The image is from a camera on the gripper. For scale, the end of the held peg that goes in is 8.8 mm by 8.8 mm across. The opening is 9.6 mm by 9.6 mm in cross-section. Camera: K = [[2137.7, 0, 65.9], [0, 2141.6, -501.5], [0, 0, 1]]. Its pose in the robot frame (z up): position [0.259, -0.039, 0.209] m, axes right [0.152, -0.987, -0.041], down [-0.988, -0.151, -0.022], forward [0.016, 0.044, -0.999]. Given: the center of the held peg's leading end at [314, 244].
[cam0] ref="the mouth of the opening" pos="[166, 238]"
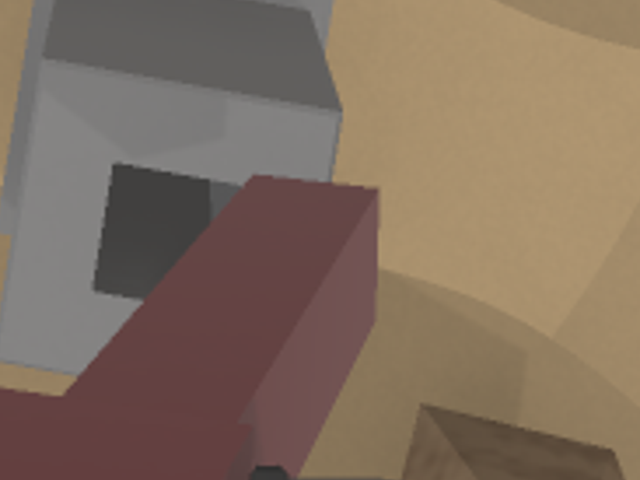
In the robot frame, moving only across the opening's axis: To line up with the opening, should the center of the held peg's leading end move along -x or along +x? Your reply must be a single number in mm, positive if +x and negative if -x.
-4.2

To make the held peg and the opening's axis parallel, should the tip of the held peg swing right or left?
Left

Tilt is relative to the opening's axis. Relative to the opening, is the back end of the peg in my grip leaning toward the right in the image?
No

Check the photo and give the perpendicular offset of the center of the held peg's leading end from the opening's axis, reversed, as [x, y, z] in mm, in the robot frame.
[-4.2, 9.6, 0.0]

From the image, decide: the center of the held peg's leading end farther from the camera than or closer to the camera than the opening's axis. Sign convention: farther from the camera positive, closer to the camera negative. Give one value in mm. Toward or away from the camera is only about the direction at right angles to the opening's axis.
-1.5

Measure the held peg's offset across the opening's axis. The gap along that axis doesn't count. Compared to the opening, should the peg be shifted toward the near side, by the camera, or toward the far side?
Toward the far side, 1.5 mm.

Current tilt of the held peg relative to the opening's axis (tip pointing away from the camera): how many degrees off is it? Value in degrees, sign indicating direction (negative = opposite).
4.1

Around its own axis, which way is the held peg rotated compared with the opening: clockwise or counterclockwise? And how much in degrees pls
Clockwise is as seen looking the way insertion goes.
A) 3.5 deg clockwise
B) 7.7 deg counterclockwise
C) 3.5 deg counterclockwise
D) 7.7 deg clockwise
B

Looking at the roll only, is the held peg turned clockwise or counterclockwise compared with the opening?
Counterclockwise

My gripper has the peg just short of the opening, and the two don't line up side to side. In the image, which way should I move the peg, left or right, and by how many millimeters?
Left, 10.4 mm

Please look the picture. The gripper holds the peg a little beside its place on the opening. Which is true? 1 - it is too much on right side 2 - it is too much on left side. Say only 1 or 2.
1
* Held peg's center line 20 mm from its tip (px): [254, 335]
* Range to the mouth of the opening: 16.6 cm
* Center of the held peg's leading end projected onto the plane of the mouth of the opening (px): [305, 202]
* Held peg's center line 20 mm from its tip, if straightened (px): [339, 354]
